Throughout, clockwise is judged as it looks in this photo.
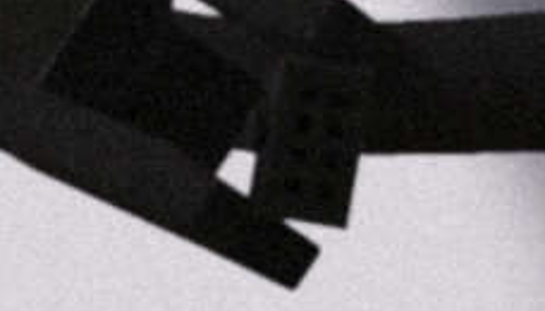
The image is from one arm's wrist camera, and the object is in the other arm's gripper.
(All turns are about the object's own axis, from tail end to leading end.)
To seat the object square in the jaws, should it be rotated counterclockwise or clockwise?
Clockwise
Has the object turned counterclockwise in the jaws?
Yes
